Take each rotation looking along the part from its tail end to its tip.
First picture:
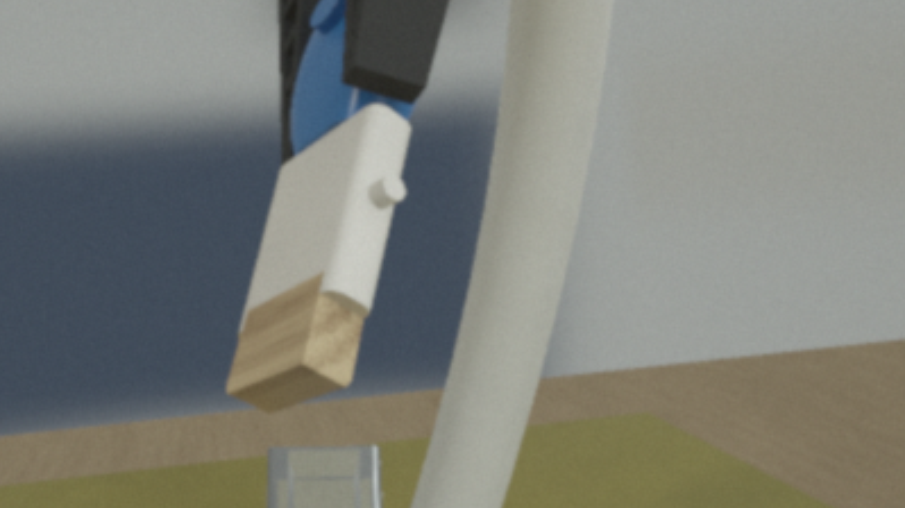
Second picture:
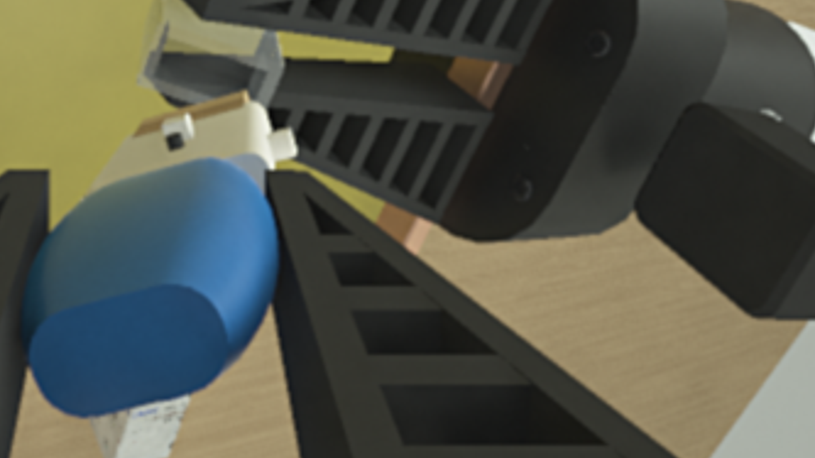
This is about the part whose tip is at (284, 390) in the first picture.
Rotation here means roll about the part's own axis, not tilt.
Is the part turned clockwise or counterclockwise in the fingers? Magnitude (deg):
counterclockwise, 17°
